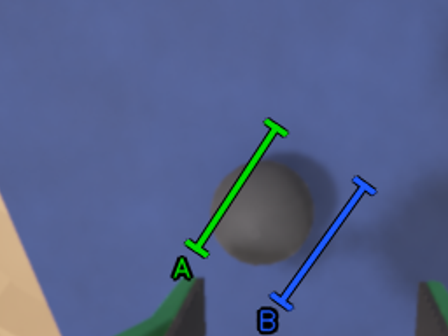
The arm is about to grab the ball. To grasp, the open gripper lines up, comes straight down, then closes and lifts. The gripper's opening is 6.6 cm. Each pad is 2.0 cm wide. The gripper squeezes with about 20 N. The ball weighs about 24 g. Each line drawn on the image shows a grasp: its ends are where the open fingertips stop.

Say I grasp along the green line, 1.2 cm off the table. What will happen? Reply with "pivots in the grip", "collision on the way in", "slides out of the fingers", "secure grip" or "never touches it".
secure grip
